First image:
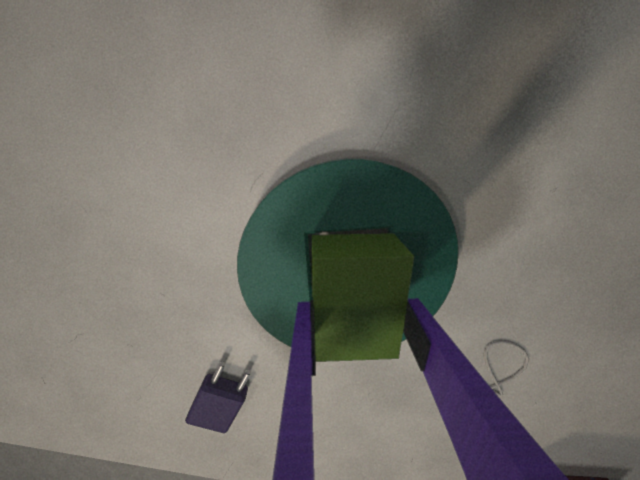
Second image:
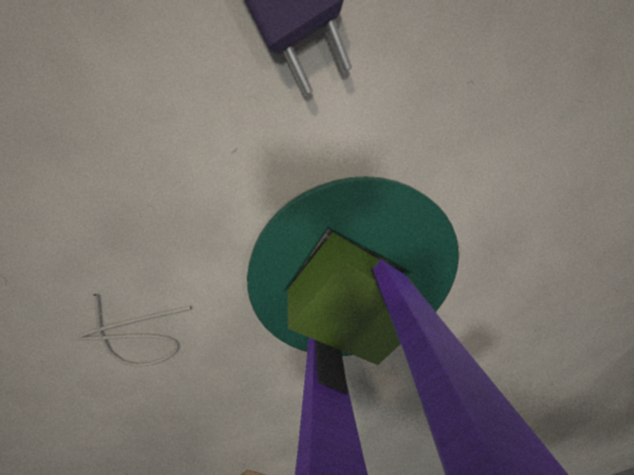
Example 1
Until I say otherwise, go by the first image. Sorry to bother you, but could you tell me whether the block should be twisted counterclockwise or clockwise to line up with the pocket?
Counterclockwise
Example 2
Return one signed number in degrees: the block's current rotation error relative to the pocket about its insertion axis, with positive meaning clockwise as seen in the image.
3
